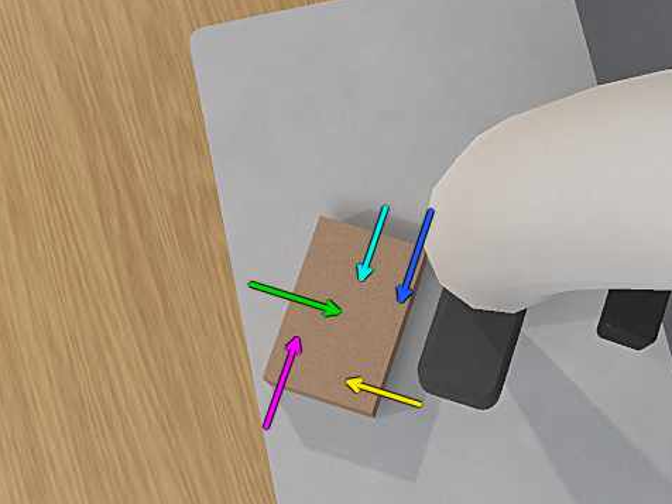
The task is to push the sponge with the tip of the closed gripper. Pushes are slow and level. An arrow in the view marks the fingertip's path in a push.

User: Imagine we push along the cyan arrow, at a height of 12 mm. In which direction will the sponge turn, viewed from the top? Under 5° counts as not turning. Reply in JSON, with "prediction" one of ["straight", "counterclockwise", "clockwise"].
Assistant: {"prediction": "straight"}
